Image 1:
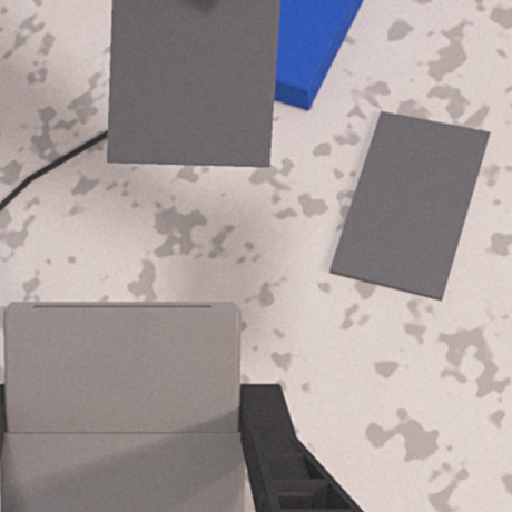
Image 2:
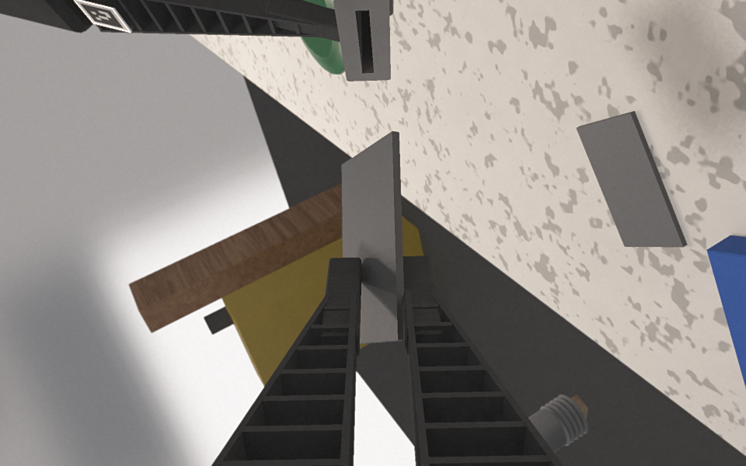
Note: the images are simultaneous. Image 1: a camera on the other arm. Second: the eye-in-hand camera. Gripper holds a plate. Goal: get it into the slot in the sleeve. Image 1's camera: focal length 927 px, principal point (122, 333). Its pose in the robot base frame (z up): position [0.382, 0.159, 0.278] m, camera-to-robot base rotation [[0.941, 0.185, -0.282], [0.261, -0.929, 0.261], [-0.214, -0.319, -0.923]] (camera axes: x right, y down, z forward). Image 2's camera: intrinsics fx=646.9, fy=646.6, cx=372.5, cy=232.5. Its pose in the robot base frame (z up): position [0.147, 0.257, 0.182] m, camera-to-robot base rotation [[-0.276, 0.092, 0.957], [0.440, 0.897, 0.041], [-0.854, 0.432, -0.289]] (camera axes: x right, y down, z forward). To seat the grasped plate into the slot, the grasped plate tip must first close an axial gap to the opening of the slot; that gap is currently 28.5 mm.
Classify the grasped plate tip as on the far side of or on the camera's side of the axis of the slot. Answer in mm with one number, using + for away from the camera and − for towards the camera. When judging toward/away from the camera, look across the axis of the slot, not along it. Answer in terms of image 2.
12.5
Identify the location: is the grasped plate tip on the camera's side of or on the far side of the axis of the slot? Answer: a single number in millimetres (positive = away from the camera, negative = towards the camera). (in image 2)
12.5
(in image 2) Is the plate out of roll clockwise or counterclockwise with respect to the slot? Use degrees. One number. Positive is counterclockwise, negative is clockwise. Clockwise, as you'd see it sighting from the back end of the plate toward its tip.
-29
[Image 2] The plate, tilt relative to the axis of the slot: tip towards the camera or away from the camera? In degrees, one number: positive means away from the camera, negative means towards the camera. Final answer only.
-2
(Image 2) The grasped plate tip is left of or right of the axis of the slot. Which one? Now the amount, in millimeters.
0.4 mm right
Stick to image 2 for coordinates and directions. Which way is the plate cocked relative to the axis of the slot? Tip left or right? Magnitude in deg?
0°
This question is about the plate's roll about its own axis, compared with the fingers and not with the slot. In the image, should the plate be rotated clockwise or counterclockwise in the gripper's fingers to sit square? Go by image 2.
counterclockwise
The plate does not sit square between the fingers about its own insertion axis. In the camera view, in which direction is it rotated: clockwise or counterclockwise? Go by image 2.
Clockwise
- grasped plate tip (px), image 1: (185, 165)
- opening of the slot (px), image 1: (122, 306)
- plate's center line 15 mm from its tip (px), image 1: (188, 87)
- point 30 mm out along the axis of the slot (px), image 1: (122, 157)
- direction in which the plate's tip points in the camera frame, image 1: [-0.04, 0.99, 0.17]
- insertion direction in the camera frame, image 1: [0.00, 0.99, 0.17]
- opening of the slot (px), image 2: (365, 44)
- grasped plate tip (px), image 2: (368, 149)
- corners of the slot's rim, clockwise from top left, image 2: (355, 10), (369, 10), (373, 72), (362, 73)
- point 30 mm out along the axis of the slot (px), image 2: (366, 138)
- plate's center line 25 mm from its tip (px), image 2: (369, 228)
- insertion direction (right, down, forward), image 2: [-0.02, -0.97, 0.23]
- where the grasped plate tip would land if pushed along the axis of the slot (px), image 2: (366, 64)
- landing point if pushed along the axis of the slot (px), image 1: (183, 306)
